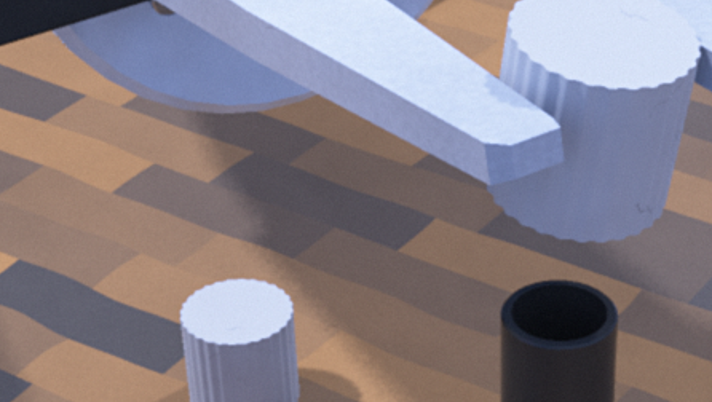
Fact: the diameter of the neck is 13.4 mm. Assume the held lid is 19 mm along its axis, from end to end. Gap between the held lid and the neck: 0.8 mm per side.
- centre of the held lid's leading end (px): (575, 185)
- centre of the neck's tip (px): (559, 312)
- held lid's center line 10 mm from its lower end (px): (590, 107)
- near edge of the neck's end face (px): (558, 347)
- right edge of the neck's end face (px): (618, 313)
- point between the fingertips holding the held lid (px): (648, 112)
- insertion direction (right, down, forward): [-0.01, 0.80, 0.61]
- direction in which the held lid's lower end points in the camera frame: [-0.14, 0.74, 0.66]
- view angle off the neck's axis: 54 degrees
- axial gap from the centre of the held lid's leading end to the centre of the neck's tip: 0.0185 m
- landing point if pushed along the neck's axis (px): (571, 325)
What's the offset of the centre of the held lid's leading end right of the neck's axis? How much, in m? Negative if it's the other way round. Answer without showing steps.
0.0014
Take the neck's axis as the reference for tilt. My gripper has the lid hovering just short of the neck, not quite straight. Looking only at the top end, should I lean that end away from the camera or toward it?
Away from the camera.
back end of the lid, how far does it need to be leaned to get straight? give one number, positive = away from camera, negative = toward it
+4°
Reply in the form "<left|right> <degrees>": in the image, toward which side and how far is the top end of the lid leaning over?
right 7
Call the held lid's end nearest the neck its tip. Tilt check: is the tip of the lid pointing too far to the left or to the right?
left
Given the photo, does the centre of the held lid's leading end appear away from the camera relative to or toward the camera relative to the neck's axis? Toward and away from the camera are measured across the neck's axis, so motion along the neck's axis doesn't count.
toward
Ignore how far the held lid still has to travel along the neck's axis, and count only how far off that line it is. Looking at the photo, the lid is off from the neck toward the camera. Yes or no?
Yes
